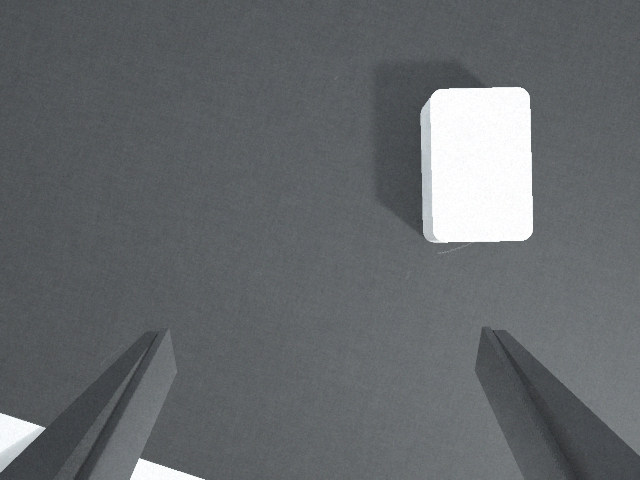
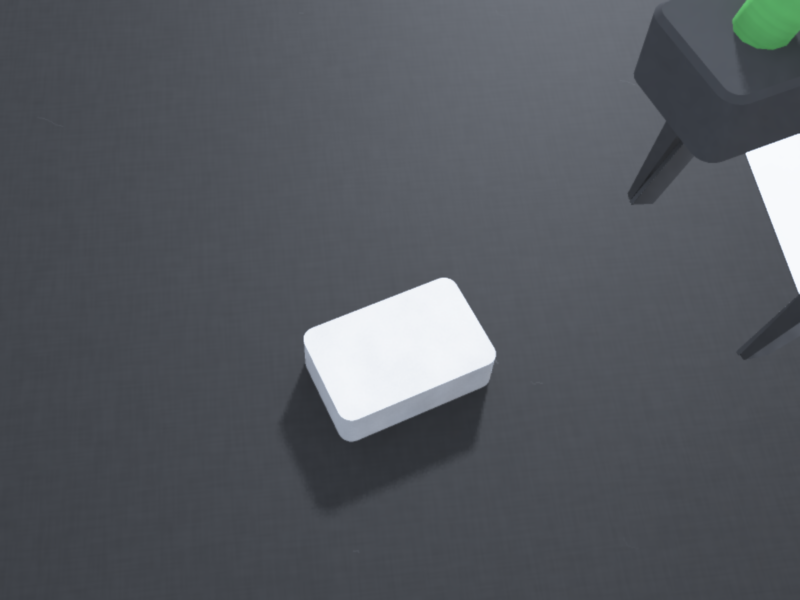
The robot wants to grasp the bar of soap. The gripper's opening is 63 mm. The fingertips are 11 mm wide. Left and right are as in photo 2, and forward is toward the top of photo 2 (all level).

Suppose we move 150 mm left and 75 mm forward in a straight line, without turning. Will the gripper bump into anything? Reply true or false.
false
